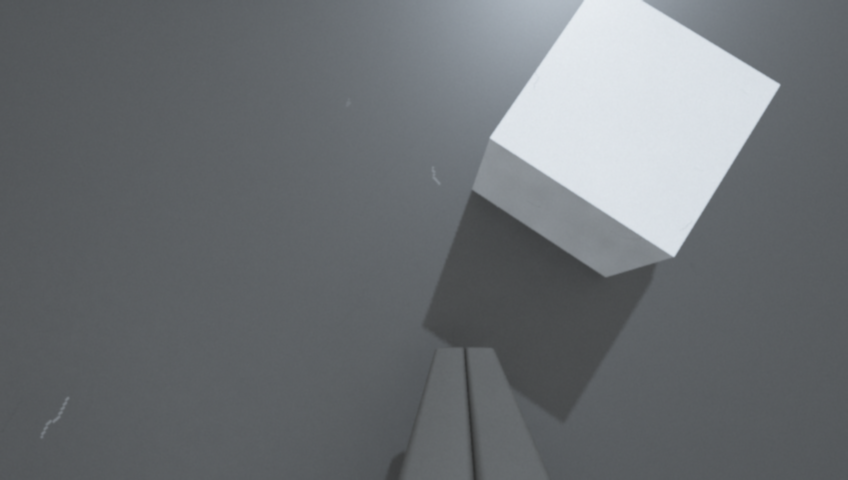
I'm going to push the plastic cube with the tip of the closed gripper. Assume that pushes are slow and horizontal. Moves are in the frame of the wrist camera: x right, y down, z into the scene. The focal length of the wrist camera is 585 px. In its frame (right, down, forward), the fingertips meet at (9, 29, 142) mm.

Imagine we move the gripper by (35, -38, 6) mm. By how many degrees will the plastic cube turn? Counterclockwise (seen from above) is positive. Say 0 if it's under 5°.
13
